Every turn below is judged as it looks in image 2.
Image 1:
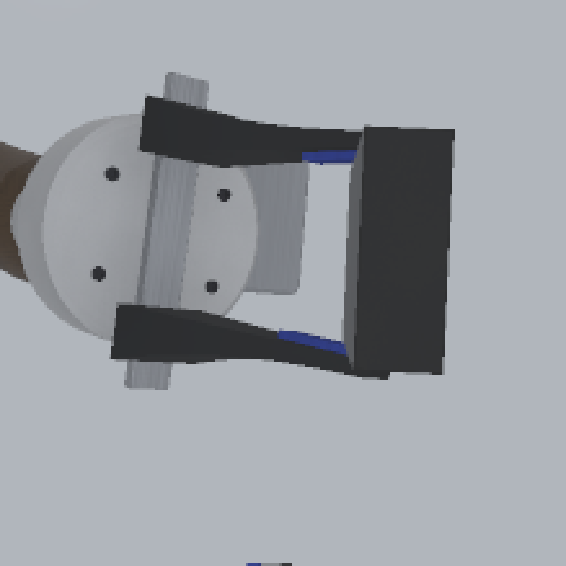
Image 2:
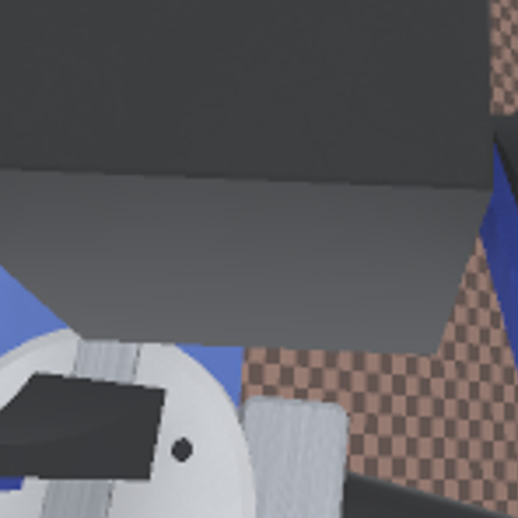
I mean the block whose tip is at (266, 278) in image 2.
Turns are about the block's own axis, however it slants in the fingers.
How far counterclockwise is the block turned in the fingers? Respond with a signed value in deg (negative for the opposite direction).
-5
